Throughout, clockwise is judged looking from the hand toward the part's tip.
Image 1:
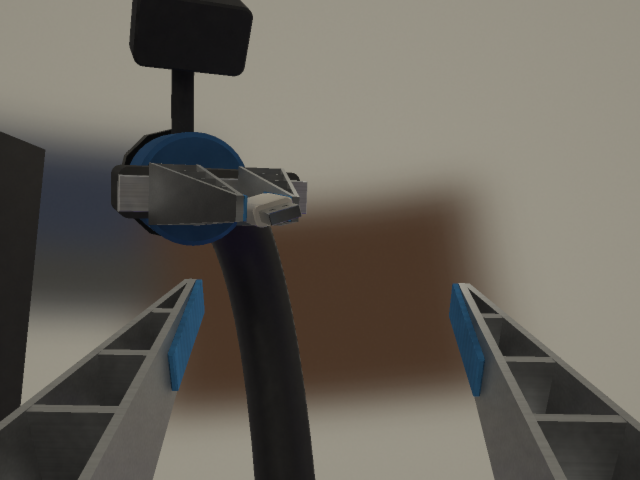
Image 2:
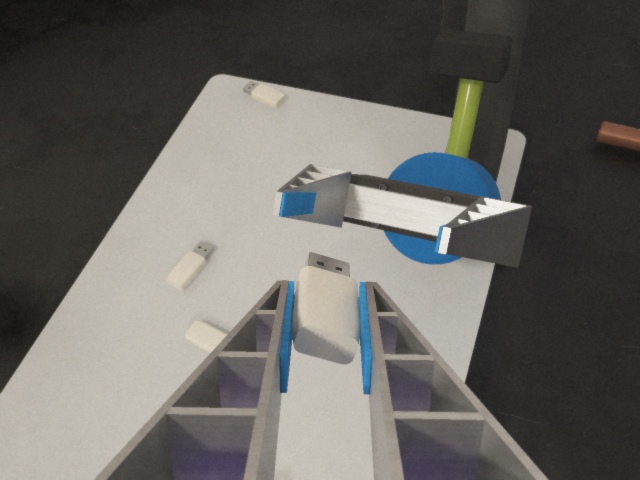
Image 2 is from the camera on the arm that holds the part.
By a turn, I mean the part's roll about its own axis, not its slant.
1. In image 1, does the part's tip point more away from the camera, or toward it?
Toward

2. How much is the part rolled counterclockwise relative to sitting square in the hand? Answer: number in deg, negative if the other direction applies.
-17

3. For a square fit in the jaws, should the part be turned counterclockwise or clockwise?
Counterclockwise
